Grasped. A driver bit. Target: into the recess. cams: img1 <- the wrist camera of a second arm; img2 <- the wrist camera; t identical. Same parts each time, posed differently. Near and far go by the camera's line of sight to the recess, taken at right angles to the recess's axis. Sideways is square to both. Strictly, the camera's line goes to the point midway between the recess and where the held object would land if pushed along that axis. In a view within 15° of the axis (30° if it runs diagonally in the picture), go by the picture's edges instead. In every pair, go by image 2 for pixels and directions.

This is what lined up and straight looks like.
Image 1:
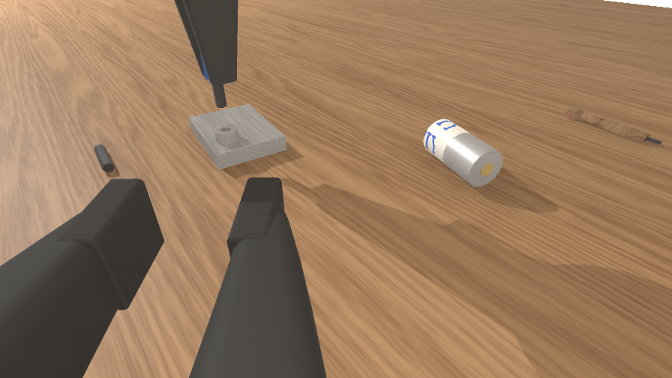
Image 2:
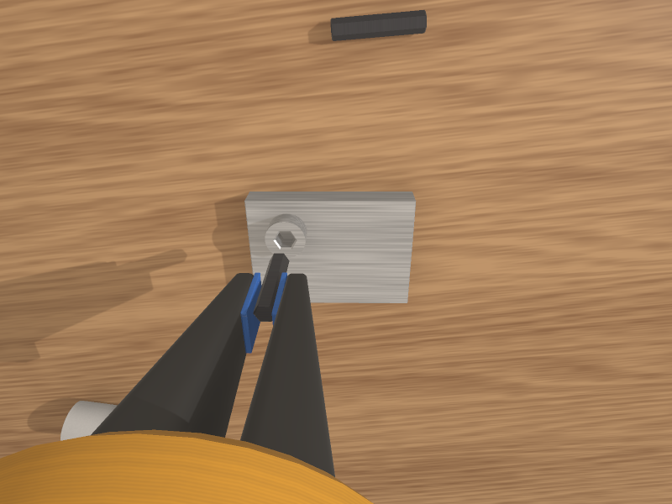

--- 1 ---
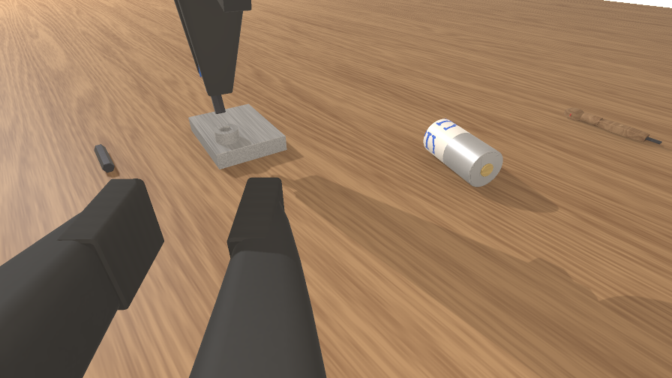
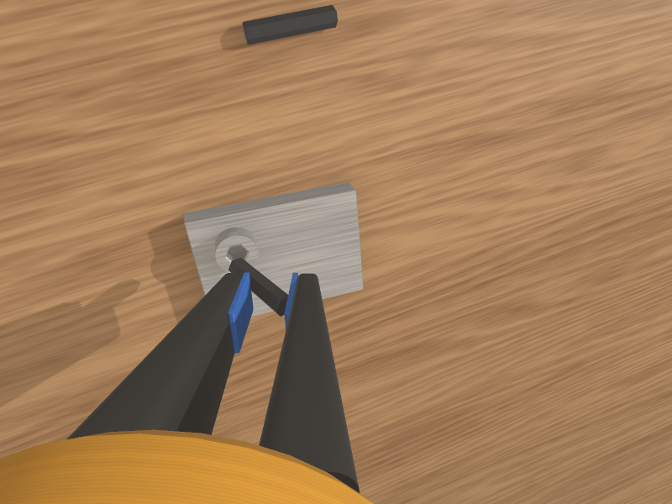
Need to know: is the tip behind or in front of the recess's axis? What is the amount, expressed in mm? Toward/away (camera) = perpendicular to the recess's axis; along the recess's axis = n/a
in front, 1.7 mm
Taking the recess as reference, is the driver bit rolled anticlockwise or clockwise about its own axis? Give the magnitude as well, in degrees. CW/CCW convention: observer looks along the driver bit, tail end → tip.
clockwise, 5 degrees

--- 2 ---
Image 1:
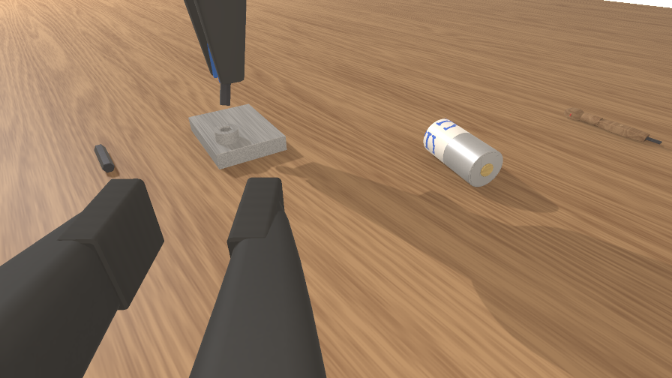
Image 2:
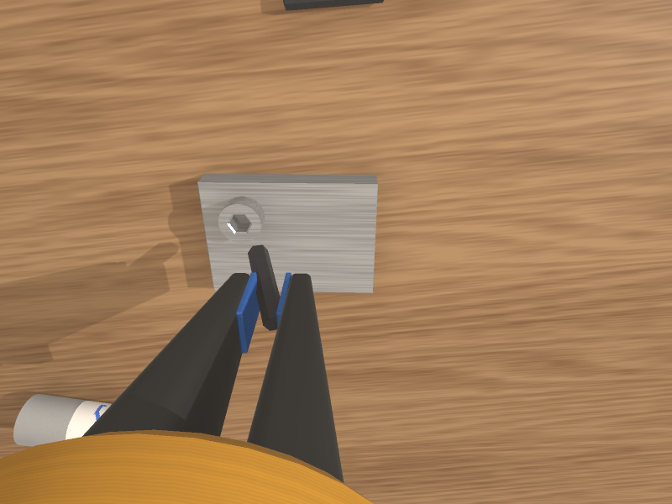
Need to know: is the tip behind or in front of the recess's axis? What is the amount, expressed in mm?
behind, 0.2 mm
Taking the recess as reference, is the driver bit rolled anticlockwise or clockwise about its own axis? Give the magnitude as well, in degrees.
clockwise, 4 degrees

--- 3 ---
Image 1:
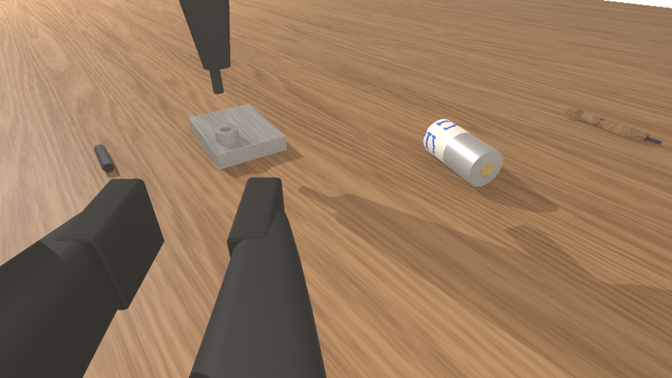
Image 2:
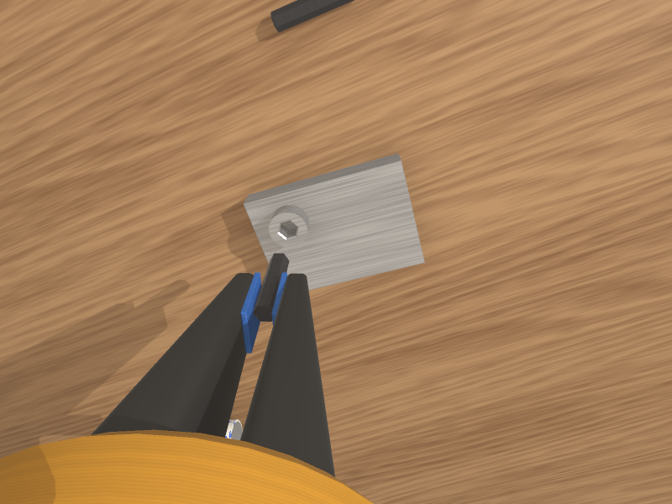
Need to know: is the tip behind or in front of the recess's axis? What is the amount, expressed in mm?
0.0 mm
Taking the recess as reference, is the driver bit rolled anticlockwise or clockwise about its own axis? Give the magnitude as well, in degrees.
clockwise, 16 degrees

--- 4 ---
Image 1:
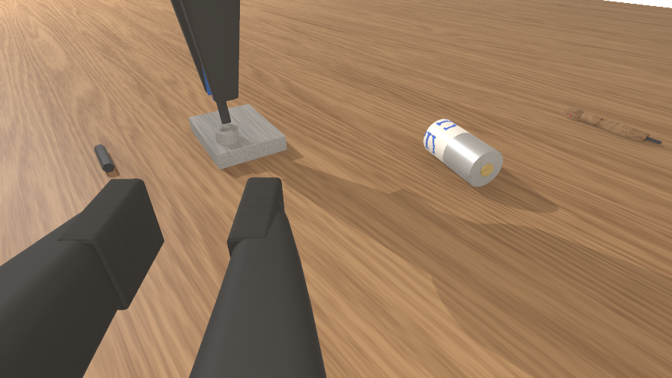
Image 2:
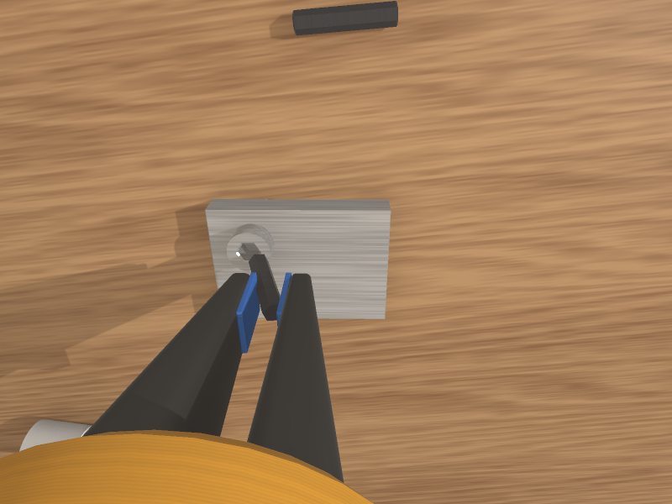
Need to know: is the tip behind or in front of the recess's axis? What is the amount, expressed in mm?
behind, 0.5 mm
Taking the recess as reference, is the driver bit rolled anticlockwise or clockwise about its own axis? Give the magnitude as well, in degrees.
clockwise, 10 degrees
